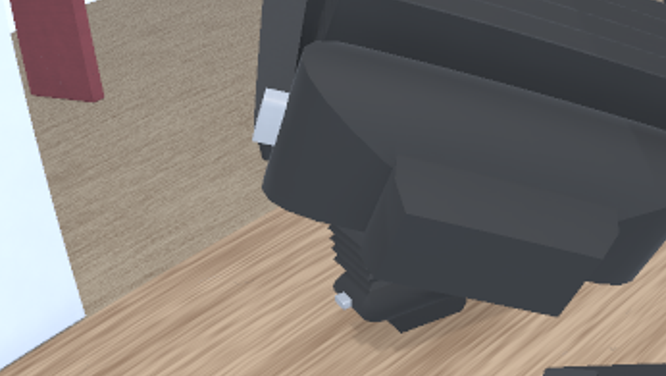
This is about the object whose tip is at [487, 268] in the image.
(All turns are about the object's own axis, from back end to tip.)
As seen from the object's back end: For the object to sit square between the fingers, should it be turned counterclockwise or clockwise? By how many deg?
clockwise, 21 deg
